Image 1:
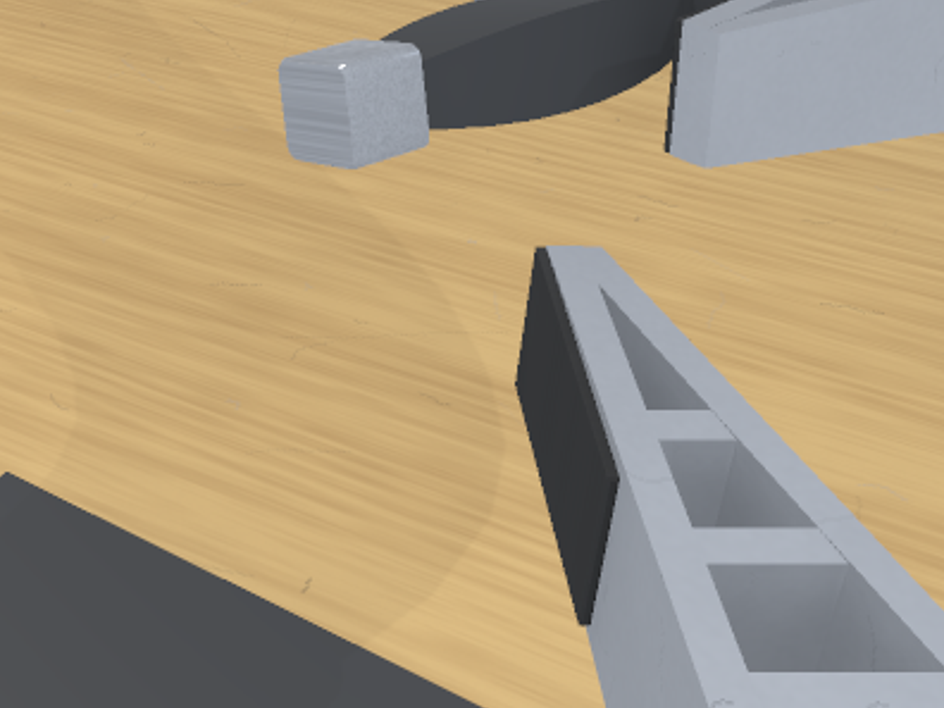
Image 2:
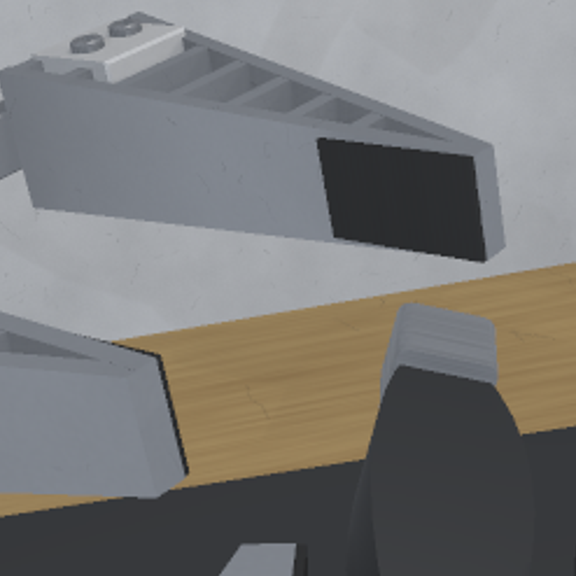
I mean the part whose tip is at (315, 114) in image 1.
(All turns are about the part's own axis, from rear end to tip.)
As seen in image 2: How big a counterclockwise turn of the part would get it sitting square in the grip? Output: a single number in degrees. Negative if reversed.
13.7

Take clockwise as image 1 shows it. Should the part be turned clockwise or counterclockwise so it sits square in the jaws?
Clockwise

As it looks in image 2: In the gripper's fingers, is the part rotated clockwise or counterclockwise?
Clockwise

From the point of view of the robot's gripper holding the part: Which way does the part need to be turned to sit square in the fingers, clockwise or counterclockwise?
Counterclockwise
